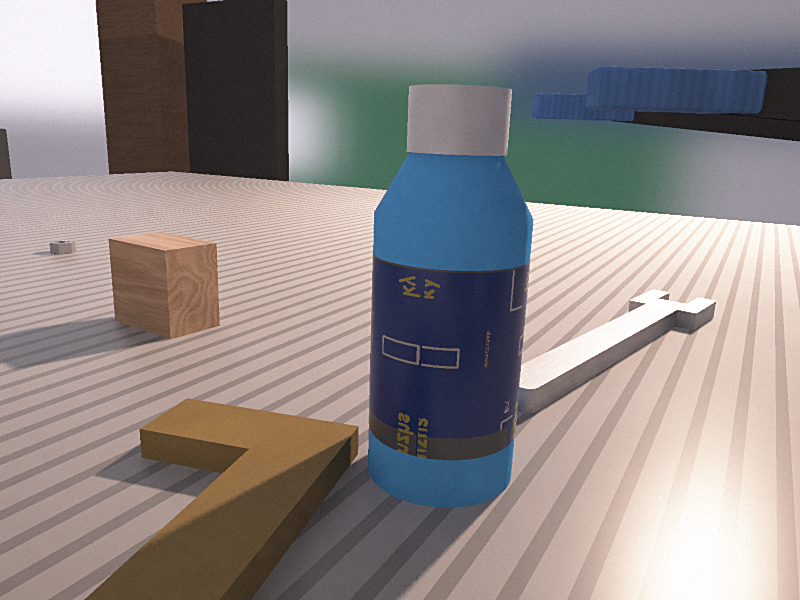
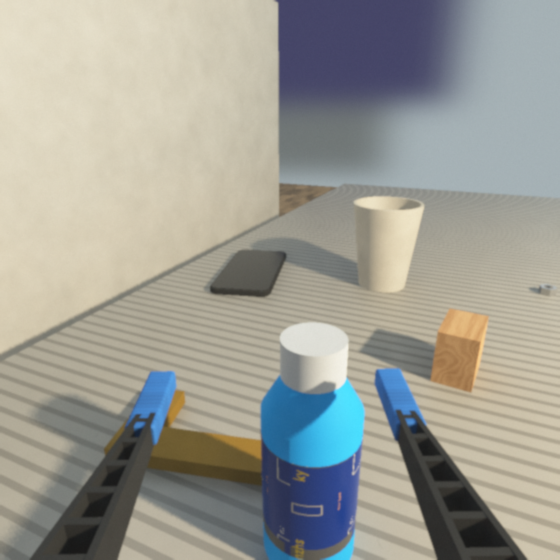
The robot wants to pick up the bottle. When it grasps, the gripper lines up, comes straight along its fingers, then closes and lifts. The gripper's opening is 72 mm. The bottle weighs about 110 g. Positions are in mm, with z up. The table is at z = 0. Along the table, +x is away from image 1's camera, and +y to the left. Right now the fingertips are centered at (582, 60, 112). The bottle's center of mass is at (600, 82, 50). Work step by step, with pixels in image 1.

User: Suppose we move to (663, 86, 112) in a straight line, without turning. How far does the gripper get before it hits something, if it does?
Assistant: Path of the gripper's tip: (556, 99) to (433, 107)
Height above the table: 112 mm to 112 mm
After 45 mm, a finger hits the bottle at (490, 87).
Answer: About 45 mm
